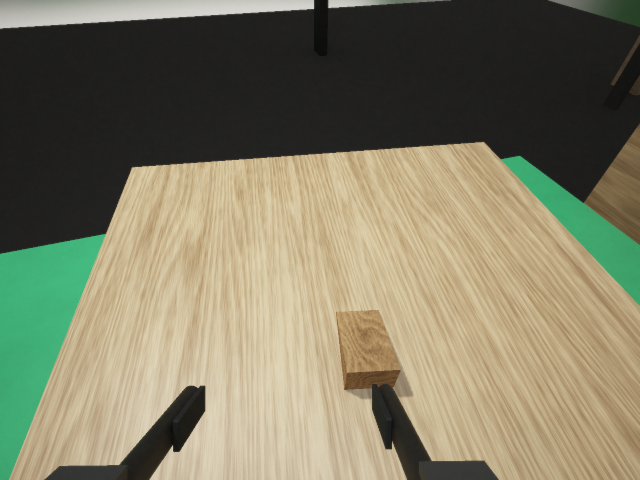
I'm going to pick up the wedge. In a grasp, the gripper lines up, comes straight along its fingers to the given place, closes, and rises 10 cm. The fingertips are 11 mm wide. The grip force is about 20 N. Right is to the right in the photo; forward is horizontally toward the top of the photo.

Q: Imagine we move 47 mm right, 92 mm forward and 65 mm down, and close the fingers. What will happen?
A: The fingers miss it, and close on air.

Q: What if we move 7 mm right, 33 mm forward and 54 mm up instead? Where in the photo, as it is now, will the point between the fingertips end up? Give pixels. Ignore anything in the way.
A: (306, 247)

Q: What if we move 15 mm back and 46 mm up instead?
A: (277, 389)

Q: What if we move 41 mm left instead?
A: (188, 396)

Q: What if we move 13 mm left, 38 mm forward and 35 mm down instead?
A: (273, 350)

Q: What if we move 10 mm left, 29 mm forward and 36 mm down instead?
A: (277, 368)

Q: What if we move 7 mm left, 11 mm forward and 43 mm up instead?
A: (263, 316)

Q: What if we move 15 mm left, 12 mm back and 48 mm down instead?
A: (260, 460)

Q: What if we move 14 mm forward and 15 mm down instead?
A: (292, 378)
